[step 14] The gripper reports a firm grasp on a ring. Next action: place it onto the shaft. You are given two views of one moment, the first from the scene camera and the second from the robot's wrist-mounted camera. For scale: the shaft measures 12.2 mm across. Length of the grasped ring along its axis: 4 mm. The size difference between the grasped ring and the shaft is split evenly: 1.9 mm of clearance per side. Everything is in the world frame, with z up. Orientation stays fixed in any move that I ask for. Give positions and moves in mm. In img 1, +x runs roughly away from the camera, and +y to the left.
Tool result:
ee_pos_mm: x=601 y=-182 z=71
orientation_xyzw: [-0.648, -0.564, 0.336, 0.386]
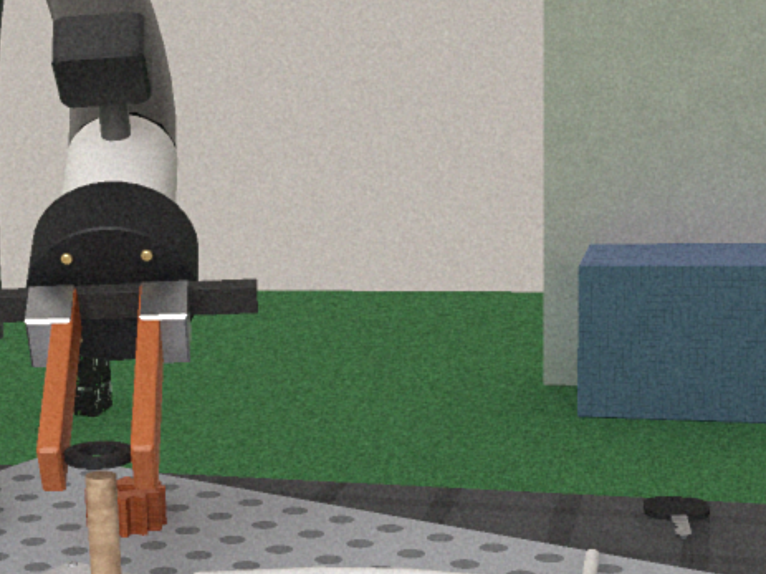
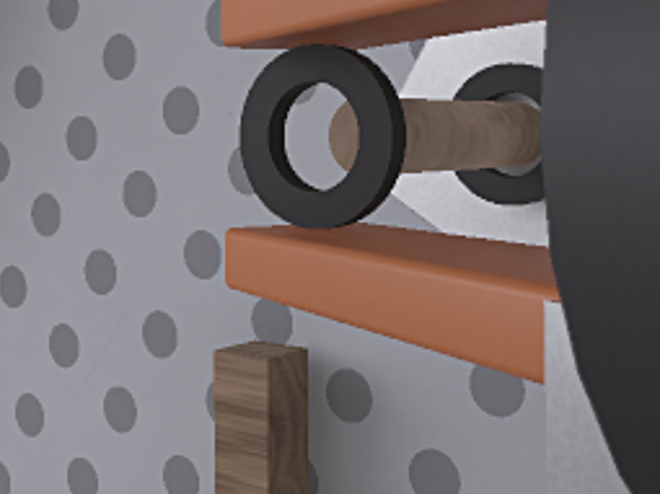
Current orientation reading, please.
[-0.648, -0.564, 0.336, 0.386]
